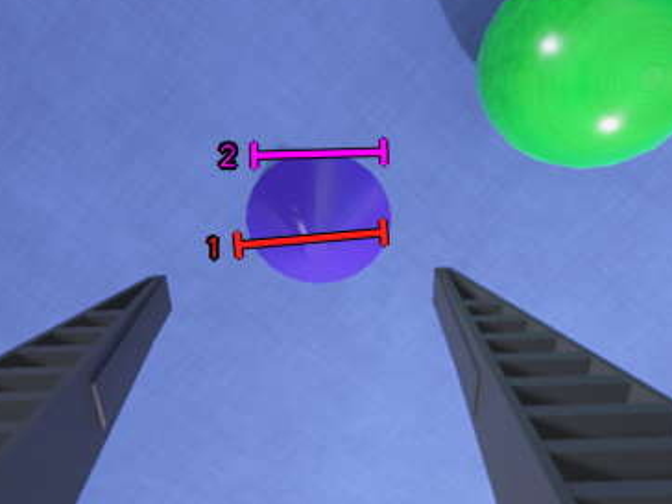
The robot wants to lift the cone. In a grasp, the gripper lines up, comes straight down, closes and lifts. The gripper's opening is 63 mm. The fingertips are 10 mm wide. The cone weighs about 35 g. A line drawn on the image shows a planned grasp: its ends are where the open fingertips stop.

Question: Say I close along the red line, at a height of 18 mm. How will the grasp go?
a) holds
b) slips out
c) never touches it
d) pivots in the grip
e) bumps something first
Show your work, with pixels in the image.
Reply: Open fingertips: (238, 245) and (383, 232)
Way in: clear.
The fingers overlap it by 10 mm from their tips.
They meet a corner or a slope.
That's too steep for friction to hold.
Answer: b
